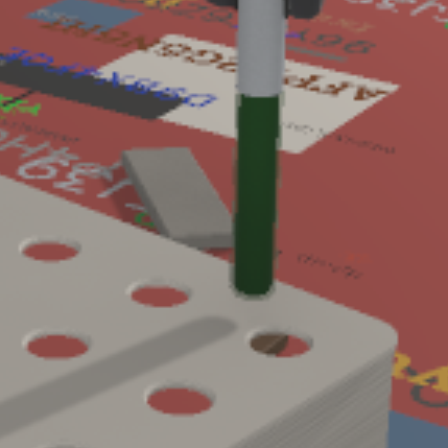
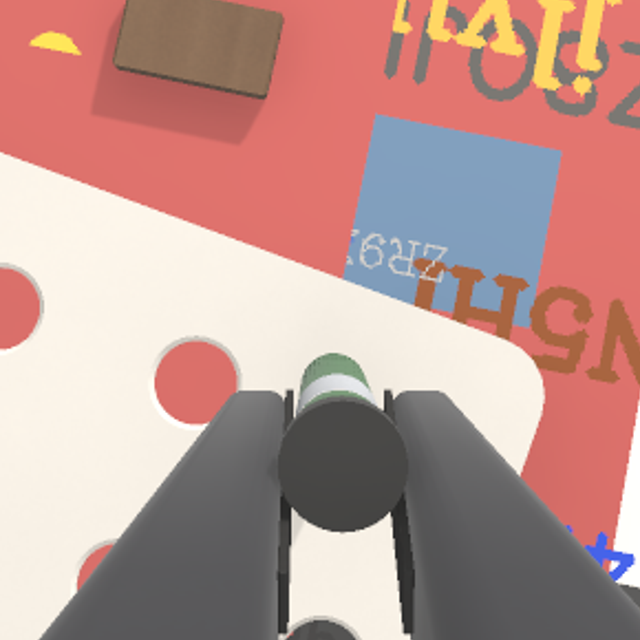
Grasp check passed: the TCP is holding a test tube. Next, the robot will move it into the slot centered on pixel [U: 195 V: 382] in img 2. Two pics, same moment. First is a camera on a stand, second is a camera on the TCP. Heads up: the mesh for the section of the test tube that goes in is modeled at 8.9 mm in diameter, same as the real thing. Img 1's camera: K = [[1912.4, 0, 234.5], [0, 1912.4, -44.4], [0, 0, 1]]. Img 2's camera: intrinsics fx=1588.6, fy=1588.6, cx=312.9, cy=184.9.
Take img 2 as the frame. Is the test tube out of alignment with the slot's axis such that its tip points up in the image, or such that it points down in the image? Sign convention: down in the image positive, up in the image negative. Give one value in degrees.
-4
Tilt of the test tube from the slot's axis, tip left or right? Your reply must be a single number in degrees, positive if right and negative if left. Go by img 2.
0
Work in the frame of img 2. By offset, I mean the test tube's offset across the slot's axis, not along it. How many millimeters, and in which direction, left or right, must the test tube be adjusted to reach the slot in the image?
19 mm, left
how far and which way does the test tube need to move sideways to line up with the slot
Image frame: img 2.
19 mm left
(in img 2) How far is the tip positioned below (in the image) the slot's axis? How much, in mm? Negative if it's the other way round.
0
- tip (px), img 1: (252, 290)
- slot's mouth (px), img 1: (159, 292)
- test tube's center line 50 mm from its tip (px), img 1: (260, 54)
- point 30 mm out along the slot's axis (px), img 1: (166, 151)
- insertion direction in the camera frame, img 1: [-0.05, 0.96, 0.27]
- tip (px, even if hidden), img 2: (333, 385)
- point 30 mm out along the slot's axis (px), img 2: (177, 382)
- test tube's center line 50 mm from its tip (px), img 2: (337, 421)
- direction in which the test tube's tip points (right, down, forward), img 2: [0.00, 0.05, 1.00]
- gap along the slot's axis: 4 mm
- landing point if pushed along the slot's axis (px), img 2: (333, 385)
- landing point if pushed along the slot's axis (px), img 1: (251, 310)
